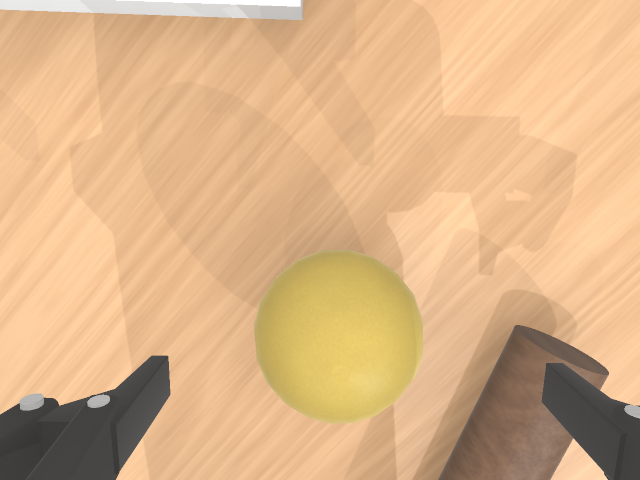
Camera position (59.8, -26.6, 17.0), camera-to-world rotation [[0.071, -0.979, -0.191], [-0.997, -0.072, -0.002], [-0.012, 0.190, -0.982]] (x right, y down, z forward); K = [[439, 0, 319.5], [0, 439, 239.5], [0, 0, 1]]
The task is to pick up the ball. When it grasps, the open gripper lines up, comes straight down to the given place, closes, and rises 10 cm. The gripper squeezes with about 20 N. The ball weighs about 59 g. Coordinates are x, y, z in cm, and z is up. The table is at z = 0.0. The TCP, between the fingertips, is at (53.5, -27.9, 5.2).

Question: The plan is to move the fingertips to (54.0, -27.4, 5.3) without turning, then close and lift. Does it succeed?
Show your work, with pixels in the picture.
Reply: Open fingertips: (151, 358) and (531, 365)
Their height above the table: 5.3 cm
Way in: clear.
The fingers overlap it by 0.4 cm from their tips.
They meet a corner or a slope.
That's too steep for friction to hold.
Answer: No.

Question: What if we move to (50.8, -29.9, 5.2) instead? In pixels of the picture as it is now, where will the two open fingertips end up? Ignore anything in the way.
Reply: (235, 461) and (595, 468)
